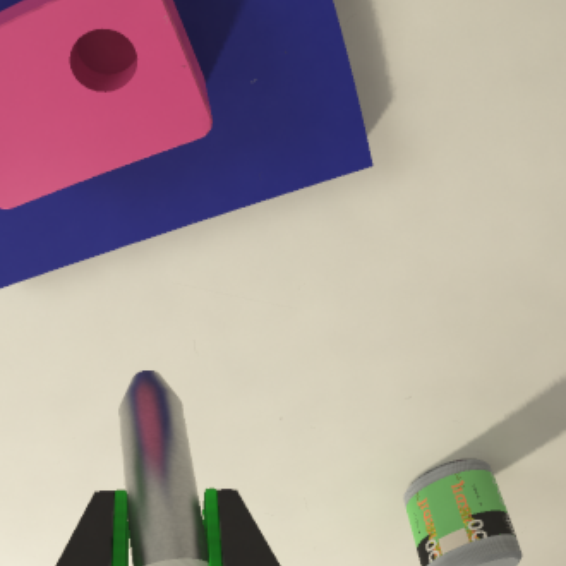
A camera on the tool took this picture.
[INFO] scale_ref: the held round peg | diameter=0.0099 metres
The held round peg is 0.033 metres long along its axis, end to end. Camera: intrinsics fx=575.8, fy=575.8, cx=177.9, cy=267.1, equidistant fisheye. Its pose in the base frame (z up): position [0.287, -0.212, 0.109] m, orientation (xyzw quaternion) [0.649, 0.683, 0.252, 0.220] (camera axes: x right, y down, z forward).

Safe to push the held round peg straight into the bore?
Not yet. Tilt the held round peg's rear end 6° left, pivoting on its leading end. Move the held round peg 10.9 mm left and 42.8 mm to the near side. Then guide it straight in.

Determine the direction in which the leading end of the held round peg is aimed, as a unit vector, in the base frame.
[0.00, -0.11, -0.99]

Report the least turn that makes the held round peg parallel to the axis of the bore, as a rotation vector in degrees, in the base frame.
[6, 0, 0]

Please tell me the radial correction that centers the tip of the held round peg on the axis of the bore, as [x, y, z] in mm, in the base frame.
[-43.4, -8.1, 0.0]

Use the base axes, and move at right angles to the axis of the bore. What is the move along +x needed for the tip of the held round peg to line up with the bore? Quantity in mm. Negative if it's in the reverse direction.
-43.4

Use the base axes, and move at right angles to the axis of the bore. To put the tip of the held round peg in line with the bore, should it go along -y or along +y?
-y
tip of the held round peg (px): (146, 380)
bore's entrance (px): (103, 61)
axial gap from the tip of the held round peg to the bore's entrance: 23.6 mm
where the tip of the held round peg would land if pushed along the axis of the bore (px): (148, 284)
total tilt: 6°
